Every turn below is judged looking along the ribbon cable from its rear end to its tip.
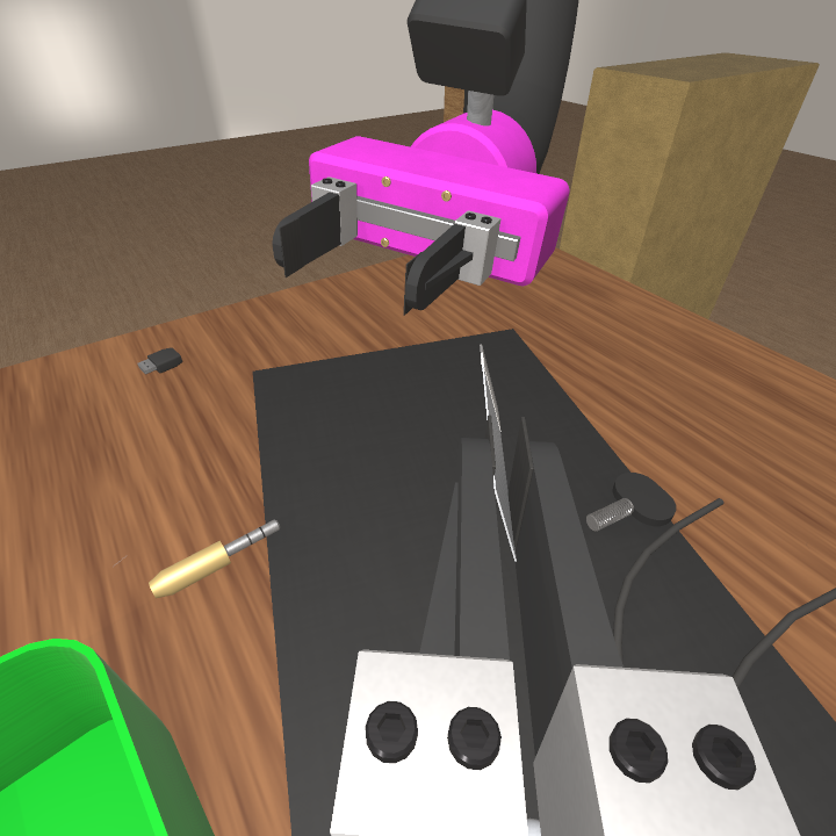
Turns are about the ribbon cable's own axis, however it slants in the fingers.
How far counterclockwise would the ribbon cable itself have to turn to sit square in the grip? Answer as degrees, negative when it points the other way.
-18

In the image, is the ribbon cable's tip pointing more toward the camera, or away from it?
away
